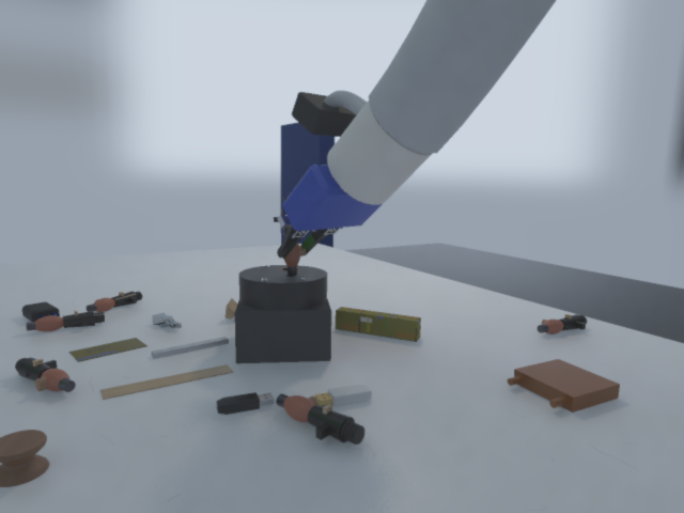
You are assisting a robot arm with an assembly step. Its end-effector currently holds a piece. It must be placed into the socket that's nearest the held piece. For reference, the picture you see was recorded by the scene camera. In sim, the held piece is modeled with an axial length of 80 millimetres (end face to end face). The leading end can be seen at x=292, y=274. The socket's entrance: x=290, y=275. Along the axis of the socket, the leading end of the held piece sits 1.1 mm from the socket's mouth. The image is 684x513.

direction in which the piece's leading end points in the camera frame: [0.02, 1.00, 0.10]

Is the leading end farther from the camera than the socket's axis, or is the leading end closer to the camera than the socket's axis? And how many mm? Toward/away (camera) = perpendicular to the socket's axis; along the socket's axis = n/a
Hard to tell from this view: probably between 16 mm closer and 6 mm farther. A closer look or another angle would help.
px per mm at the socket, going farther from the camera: 0.2
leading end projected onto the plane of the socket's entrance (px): x=292, y=275
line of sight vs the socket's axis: 77.8°
